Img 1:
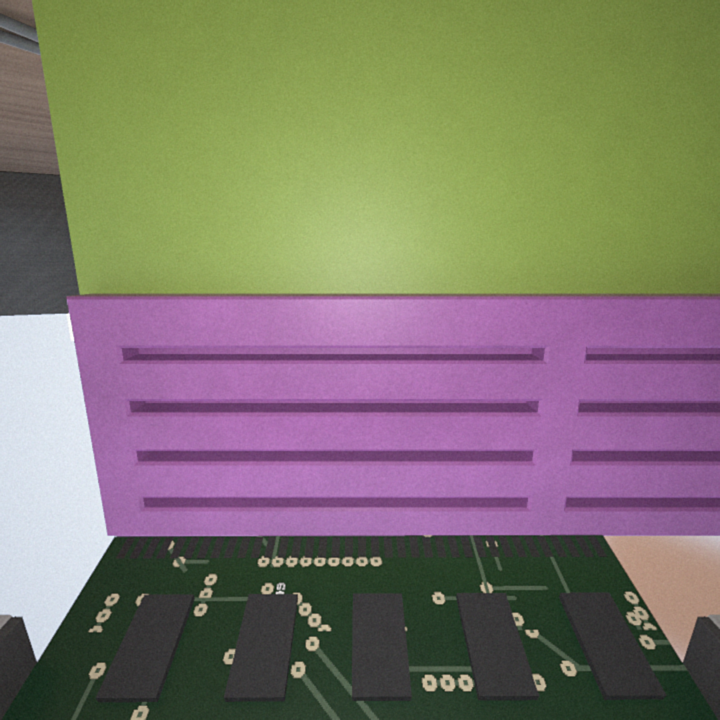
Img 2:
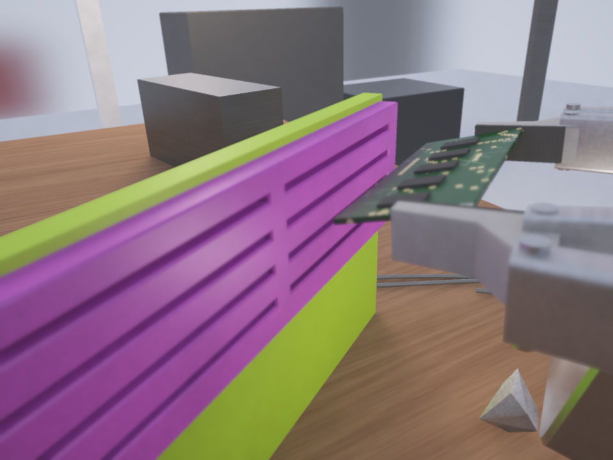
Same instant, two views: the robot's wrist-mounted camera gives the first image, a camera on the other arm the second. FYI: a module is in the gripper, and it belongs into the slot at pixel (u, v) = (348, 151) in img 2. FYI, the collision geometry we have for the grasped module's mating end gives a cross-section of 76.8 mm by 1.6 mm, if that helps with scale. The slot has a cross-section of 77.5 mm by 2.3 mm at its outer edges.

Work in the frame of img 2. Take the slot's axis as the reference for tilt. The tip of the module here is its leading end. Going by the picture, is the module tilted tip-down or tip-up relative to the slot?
tip-down
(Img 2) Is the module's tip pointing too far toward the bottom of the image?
Yes
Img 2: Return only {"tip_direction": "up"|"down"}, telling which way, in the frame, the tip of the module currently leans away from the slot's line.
{"tip_direction": "down"}
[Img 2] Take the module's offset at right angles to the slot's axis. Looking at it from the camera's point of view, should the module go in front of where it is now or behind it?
behind
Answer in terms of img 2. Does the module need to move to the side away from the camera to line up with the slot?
Yes
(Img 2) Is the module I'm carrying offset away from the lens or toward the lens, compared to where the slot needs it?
It's offset toward the lens.
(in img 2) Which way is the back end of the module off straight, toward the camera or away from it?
Toward the camera, by 5°.
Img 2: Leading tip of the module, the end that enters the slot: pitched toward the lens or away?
Away
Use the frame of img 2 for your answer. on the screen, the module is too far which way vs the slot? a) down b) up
a
